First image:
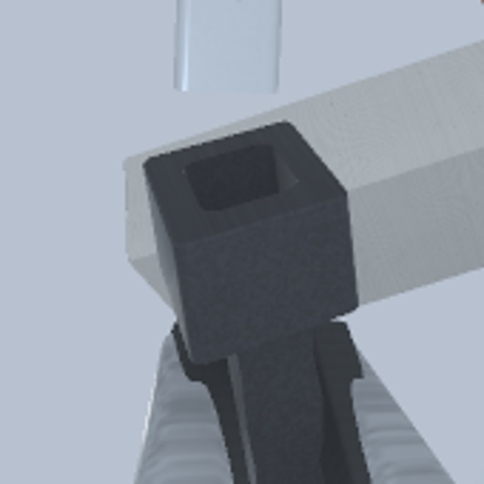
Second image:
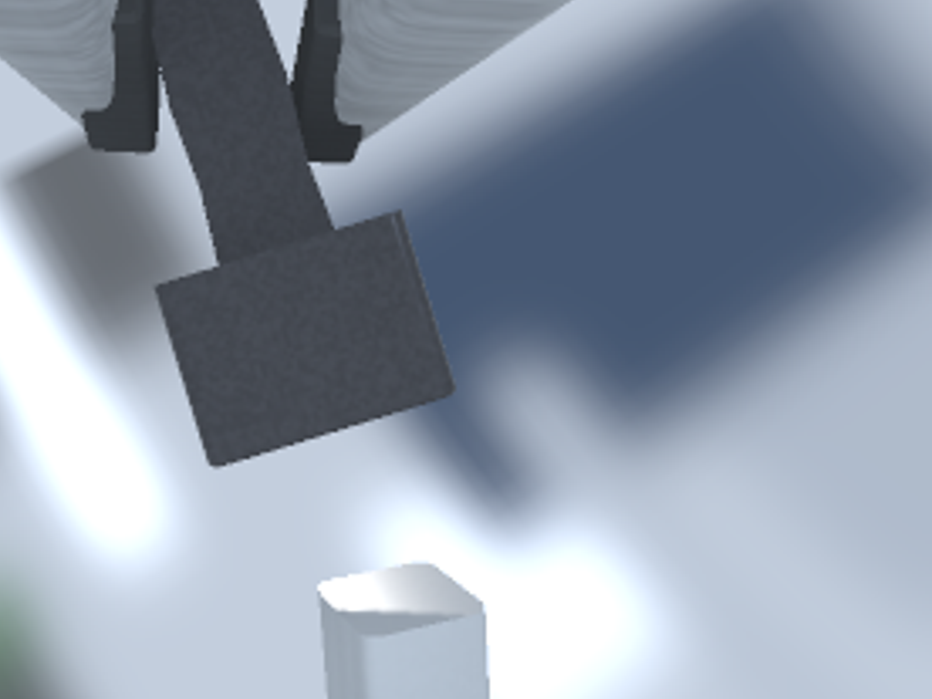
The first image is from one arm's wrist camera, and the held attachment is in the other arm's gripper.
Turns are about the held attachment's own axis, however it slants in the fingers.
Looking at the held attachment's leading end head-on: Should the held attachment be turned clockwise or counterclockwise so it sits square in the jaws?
clockwise
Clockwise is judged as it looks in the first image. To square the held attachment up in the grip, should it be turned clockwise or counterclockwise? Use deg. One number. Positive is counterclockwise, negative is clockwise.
-2
